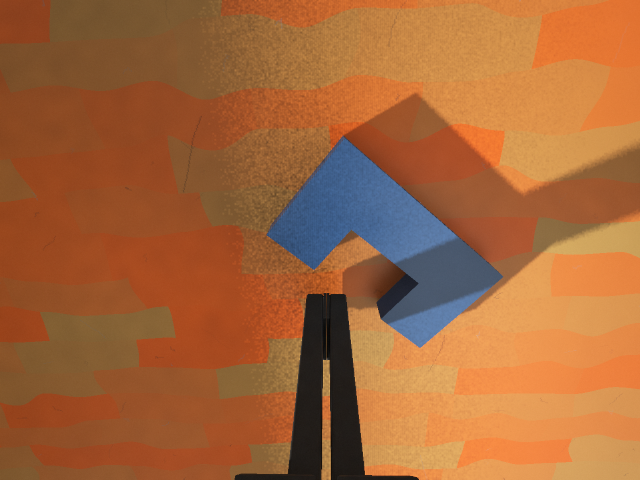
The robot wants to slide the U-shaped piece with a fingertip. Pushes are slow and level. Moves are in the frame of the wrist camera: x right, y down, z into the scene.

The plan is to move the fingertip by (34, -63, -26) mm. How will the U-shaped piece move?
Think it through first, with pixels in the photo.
The push goes from (326, 312) to (418, 160).
In the photo, it goes mostly up.
The center of mass is at (389, 244).
The push's line passes left of the center of mass.
Pushing up, left of the center of mass, turns it clockwise.
Answer: It slides, and turns clockwise by about 45° (seen from above).

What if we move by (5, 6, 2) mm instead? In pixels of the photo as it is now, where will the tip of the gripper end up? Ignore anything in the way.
(337, 324)
